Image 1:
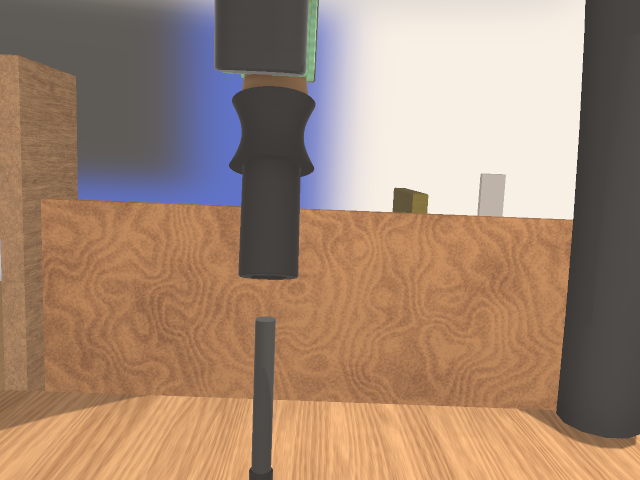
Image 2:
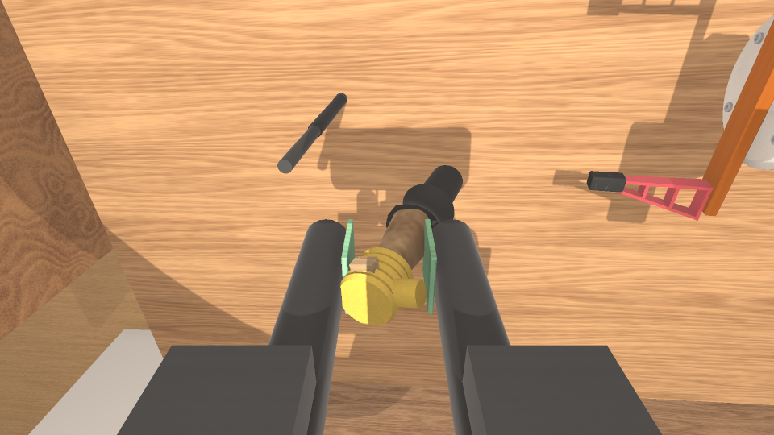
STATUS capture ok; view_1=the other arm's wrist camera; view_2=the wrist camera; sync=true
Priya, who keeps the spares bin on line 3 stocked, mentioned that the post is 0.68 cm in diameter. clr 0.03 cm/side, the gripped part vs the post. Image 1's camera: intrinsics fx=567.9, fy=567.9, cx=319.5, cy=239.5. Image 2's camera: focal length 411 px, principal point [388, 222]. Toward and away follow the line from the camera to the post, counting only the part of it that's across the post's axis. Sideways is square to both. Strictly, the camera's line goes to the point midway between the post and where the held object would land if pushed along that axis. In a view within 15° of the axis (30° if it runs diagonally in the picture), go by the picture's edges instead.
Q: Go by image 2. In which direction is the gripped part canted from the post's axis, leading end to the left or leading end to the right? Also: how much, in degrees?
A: 15° right
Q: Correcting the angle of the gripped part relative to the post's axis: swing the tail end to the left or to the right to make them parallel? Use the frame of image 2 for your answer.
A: Right
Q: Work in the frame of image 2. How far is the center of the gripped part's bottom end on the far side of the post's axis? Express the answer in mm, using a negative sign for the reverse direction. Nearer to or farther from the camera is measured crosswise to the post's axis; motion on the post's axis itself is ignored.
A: -37
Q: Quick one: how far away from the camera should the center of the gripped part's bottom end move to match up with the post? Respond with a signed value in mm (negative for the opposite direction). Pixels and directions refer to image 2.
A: 37
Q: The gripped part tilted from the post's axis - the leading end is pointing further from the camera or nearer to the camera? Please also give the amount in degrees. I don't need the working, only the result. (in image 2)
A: 9° nearer
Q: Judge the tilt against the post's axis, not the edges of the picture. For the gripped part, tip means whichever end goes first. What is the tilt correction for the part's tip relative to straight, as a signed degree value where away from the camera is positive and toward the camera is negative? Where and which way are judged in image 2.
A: +9°
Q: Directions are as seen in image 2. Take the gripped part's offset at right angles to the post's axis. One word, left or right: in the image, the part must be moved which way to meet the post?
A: left
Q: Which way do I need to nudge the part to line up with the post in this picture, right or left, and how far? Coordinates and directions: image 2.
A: Left, 62 mm
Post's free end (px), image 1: [265, 319]
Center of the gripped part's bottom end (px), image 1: [268, 277]
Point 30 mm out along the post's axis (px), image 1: [268, 229]
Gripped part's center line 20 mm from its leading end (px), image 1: [271, 179]
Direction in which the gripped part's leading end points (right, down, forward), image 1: [-0.02, 0.99, -0.16]
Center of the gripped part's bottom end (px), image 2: [447, 180]
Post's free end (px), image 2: [284, 166]
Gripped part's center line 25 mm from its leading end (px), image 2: [425, 212]
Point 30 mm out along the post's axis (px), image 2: [260, 195]
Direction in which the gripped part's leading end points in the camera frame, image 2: [0.38, -0.49, 0.78]
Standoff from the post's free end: 29 mm
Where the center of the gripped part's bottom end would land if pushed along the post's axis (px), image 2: [445, 152]
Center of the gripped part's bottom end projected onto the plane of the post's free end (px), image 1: [264, 414]
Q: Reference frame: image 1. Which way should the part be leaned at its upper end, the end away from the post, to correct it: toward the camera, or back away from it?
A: Toward the camera
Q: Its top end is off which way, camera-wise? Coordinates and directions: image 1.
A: Away from the camera.
